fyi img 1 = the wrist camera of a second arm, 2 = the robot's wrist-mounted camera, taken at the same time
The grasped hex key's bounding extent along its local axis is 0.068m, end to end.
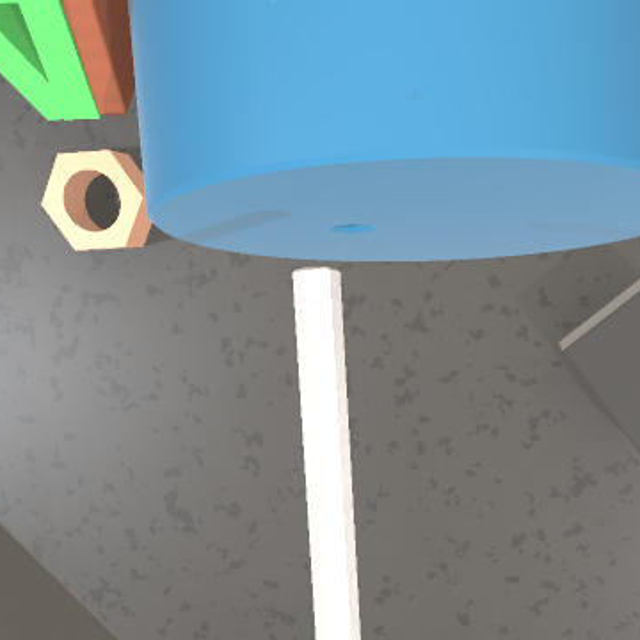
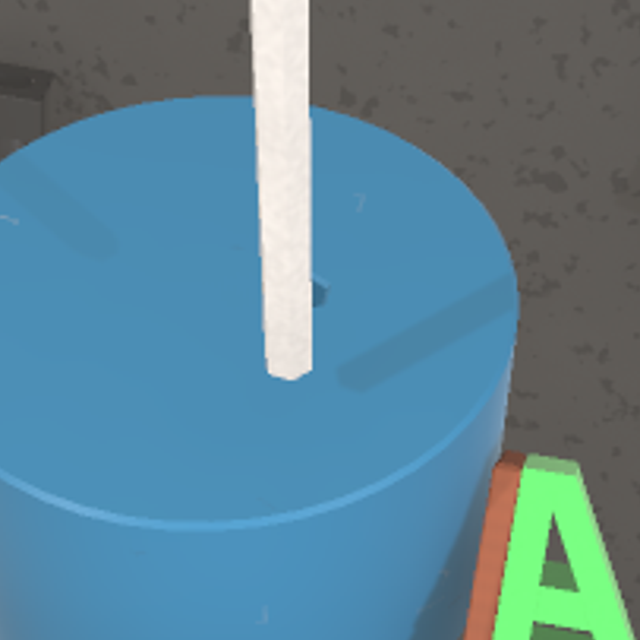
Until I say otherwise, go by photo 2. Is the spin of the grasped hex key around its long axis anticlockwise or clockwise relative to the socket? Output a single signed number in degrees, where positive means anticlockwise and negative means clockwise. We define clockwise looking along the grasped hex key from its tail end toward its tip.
20
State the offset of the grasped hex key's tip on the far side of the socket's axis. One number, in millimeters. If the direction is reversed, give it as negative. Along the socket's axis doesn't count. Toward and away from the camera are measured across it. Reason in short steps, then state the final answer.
Photo 2: tip at (288, 364), socket at (303, 290)
Photo 1: tip at (316, 269), socket at (353, 228)
Let g be the gap along the axis, d the offset away from photo 2's camera, and s the offset to the right in photo 2
s ≈ -1.3 mm
In photo 2 it looks -5.4 mm out along the axis: 0.73 g + 0.69 d = -5.4
In photo 1 it looks 3.1 mm out along the axis: 0.99 g + 0.16 d + 0.05 s = 3.1
Solving: g = 5.4 mm, d = -13.5 mm
Answer: -13.5
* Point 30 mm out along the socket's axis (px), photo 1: (370, 539)
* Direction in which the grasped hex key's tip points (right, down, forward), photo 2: [-0.01, 0.60, 0.80]
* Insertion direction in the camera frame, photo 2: [-0.01, 0.60, 0.80]
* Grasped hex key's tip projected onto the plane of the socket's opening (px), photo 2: (289, 413)
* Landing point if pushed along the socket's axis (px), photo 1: (312, 200)
